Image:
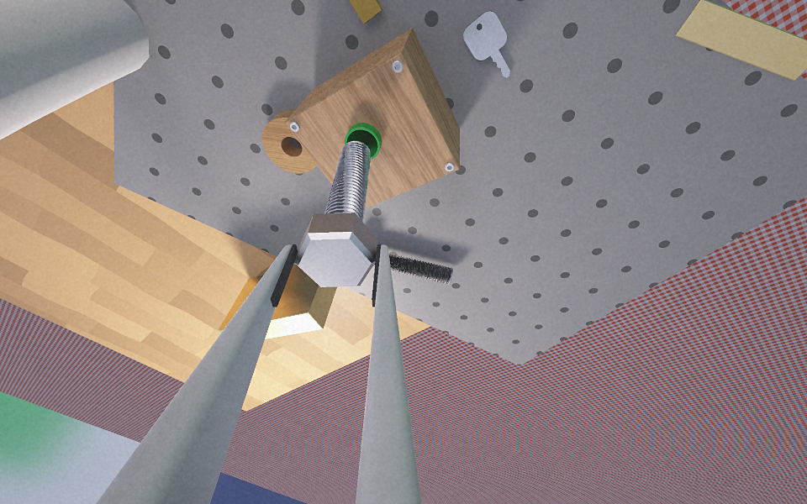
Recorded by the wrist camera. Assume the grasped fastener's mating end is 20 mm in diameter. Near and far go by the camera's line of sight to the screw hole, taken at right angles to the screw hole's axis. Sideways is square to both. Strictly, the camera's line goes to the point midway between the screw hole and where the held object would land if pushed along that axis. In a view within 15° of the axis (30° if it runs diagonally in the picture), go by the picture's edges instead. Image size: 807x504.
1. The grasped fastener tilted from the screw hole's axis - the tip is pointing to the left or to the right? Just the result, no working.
left

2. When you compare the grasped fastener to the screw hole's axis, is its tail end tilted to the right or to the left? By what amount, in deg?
right, 6°

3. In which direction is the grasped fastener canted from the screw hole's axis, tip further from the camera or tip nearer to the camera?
further

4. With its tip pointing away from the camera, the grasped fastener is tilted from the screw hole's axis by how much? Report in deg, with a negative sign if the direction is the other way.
5

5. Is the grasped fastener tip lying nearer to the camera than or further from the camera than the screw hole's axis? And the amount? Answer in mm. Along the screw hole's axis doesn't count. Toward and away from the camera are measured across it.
further, 2 mm

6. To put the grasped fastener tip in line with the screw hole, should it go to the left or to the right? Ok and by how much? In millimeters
right, 1 mm

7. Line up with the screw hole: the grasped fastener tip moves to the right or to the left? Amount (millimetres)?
right, 1 mm

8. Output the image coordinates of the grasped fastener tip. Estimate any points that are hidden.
[356, 154]

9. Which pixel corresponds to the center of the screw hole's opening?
[362, 144]

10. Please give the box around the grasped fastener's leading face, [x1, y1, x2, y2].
[342, 141, 370, 166]

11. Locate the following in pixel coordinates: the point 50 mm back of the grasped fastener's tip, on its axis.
[348, 193]

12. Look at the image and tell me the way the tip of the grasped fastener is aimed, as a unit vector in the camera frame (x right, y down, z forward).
[-0.01, -0.64, 0.77]

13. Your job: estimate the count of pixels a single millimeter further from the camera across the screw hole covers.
1.3

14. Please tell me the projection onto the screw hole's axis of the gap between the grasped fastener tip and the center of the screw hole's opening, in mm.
12 mm

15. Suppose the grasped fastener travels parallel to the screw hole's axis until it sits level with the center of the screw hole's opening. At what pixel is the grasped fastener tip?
[360, 146]

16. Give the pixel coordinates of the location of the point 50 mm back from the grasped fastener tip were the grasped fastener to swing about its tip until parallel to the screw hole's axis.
[337, 196]
